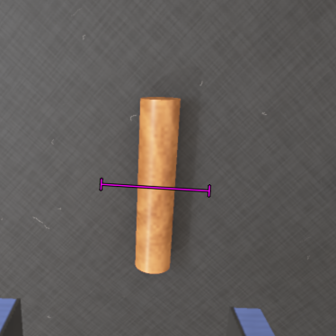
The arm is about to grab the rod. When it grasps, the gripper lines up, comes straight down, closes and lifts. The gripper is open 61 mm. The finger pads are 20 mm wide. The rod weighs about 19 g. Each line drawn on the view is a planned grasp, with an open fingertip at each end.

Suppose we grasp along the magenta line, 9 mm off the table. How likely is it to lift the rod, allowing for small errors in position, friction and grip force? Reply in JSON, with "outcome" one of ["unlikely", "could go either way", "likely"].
{"outcome": "likely"}
